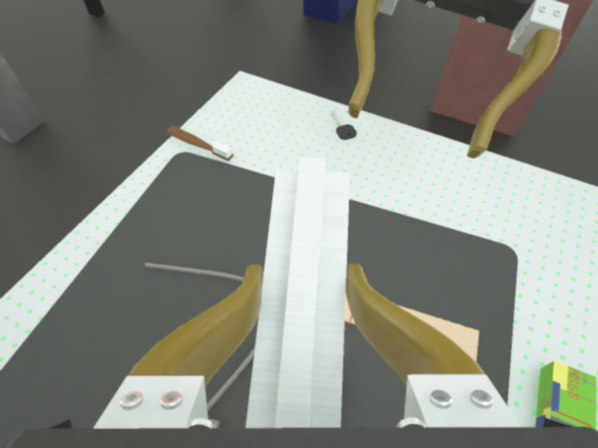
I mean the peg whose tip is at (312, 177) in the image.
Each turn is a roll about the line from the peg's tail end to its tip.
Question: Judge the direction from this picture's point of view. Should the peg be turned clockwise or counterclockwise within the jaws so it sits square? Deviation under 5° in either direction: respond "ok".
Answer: ok

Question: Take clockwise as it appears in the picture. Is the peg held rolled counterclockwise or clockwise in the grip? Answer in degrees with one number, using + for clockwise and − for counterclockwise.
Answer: -1.4

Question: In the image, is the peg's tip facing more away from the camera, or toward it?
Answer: away

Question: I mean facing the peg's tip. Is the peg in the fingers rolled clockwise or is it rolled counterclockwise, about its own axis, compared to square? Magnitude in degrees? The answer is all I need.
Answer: clockwise, 1.4°
